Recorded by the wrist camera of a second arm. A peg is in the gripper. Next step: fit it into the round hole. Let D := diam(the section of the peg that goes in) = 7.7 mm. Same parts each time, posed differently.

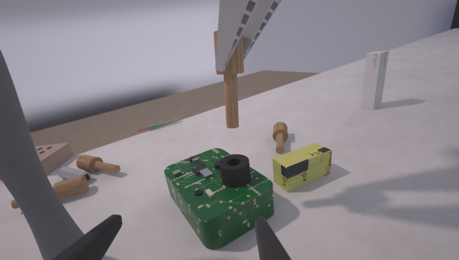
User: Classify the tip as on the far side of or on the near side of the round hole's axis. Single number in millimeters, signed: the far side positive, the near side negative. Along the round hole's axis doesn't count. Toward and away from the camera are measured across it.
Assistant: 0.4
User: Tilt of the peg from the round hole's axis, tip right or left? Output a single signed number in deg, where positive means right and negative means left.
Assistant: -4.4
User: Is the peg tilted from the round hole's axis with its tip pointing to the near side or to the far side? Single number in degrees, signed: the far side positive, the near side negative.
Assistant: -6.0
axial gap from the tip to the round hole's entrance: 24.5 mm

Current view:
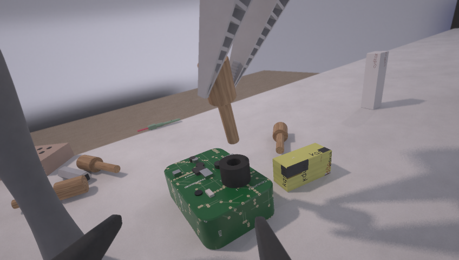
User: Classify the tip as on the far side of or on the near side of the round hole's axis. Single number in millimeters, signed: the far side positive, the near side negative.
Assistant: 3.0
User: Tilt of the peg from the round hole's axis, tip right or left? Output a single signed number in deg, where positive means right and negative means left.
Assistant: 5.7
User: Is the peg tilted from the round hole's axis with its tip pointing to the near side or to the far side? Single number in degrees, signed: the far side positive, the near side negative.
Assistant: 16.2
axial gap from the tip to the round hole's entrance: 14.1 mm

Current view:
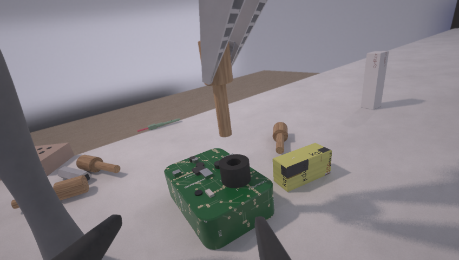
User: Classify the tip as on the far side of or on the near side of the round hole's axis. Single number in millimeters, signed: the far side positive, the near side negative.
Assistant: -2.7
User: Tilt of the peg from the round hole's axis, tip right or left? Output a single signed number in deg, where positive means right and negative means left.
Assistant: -0.4
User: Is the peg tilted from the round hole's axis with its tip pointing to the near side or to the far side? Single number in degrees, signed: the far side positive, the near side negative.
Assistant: 0.2
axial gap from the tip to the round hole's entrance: 21.1 mm

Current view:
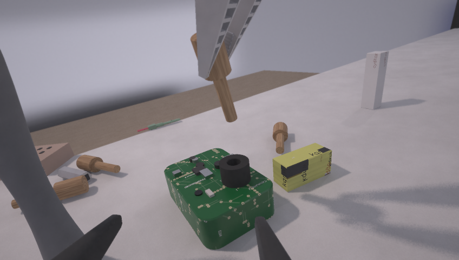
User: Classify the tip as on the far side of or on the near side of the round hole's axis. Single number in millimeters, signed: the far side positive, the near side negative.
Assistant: 8.3
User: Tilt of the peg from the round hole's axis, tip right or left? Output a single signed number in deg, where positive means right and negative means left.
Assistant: 8.4
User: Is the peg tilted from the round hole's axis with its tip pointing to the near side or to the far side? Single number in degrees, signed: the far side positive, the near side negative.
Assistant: 16.1
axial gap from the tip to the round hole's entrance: 27.1 mm

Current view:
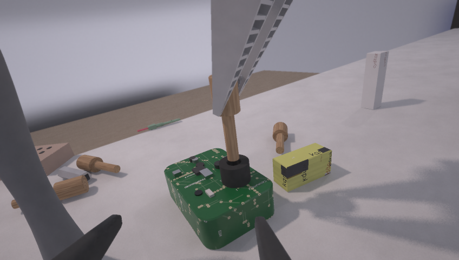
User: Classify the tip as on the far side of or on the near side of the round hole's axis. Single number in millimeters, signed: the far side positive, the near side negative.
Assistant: 0.0
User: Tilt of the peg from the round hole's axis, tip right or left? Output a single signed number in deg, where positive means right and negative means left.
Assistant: 0.0
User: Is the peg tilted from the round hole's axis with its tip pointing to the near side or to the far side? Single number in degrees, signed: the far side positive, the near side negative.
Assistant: 0.0
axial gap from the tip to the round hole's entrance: 2.4 mm

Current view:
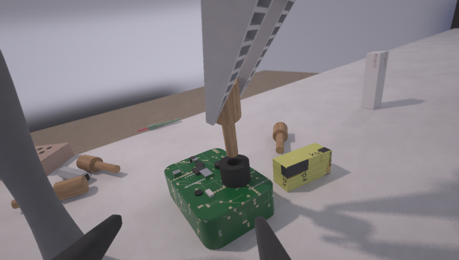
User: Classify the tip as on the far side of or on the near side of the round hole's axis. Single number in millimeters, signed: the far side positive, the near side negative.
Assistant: 0.4
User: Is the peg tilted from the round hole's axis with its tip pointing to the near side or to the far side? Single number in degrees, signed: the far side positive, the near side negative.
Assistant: 21.8
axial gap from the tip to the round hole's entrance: 6.3 mm

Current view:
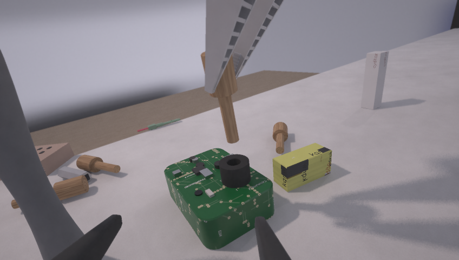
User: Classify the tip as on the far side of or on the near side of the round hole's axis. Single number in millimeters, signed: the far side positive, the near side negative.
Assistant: -0.7
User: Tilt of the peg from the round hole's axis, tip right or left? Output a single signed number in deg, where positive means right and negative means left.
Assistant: 3.3
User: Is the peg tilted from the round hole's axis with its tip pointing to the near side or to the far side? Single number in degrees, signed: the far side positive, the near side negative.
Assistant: 6.0
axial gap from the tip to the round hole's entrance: 15.9 mm

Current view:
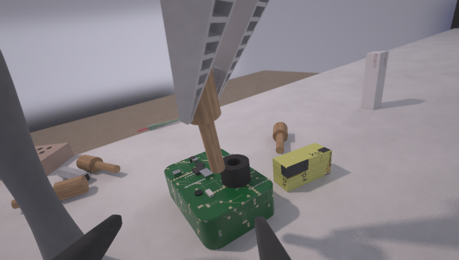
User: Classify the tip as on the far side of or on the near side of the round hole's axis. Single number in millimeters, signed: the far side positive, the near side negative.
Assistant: -25.8
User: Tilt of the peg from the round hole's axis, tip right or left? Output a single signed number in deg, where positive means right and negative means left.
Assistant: 3.7
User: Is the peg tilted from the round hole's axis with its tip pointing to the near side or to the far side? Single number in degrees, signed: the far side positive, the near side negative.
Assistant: 8.6
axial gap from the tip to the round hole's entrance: 12.2 mm
